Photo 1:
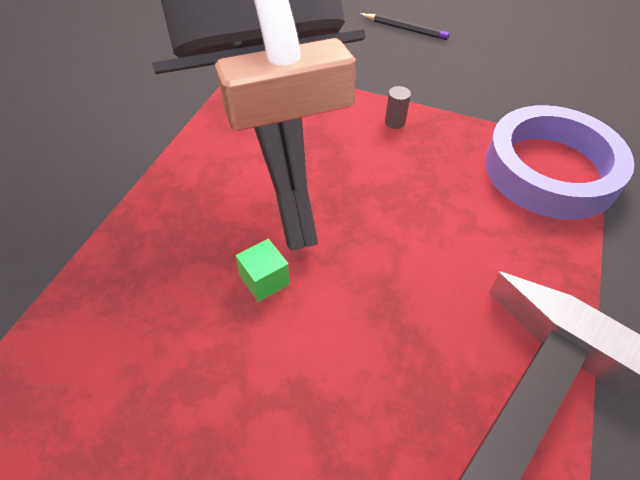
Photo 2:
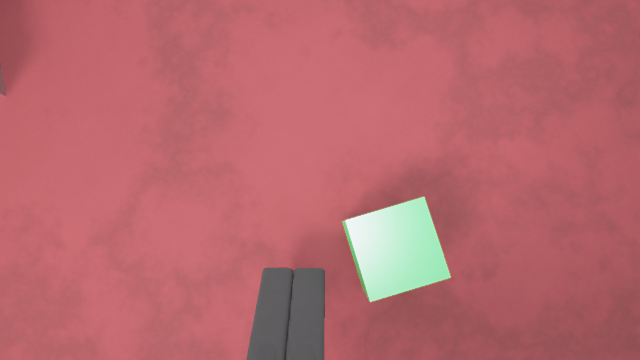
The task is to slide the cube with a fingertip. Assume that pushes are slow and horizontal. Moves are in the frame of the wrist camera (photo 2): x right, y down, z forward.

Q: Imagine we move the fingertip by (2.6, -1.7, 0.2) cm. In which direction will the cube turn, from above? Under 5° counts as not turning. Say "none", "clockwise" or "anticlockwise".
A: clockwise
